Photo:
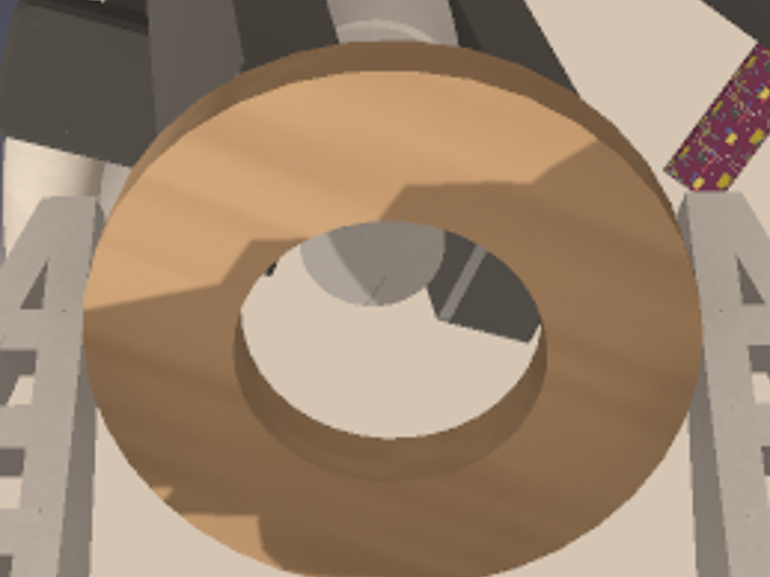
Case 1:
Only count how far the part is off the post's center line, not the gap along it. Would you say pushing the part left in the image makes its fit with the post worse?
No
